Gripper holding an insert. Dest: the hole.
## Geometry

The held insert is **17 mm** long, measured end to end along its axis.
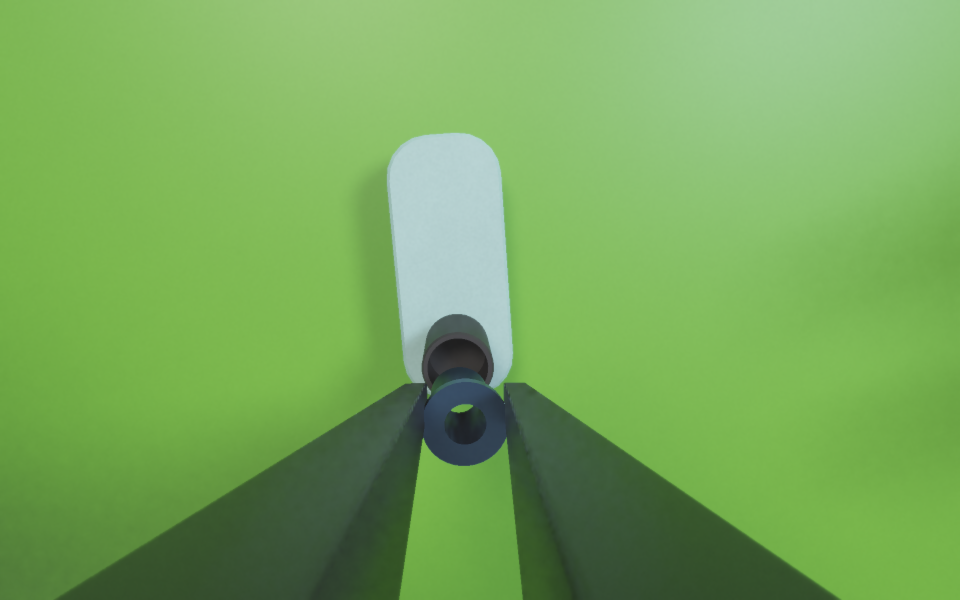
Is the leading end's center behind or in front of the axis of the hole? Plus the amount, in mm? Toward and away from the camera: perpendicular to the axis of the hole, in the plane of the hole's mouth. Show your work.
Leading end at (459, 394), hole at (457, 368)
Gap along the axis ≈ 3.5 mm
Pushed straight in, it lands at (459, 389)
Its miss has a component of 21.3 px away from the viewer
Scale that way ≈ 4.73 px/mm
Offset = 21.3 / 4.73 = 4.5 mm
So: 4.5 mm behind

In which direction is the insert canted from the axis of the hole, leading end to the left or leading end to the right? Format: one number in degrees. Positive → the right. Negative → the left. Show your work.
Leading end at (459, 394)
10 mm back along its center line: (462, 411)
If it were straight, that would be at (459, 411)
The difference has a component of 2.8 px to the right
At about 5.43 px/mm, that's 2.8 / 5.43 = 0.5 mm
Its back end leans asin(0.5 / 10) = 3° that way, so its leading end points to the left
So: -3

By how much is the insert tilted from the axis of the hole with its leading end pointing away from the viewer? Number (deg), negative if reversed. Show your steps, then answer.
If it were straight, the insert would be seen about 18° from end-on
It's seen about 18° from end-on
Its back end leans 18 - 18 = 0°
So: 0

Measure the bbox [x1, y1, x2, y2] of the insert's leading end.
[430, 367, 487, 421]

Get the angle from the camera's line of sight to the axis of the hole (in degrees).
15

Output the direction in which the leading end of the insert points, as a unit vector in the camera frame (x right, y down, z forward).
[-0.09, -0.16, 0.98]
